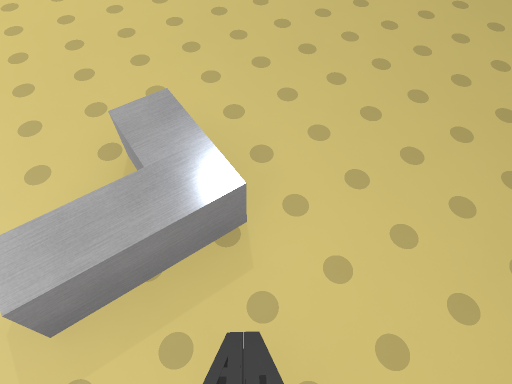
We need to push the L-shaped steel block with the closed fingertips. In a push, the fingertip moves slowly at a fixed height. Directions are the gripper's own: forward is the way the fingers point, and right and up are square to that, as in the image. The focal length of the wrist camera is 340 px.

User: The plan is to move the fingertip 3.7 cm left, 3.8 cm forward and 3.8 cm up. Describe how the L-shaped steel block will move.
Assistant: It slides along with almost no turn.

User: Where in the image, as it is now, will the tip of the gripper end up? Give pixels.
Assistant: [150, 210]
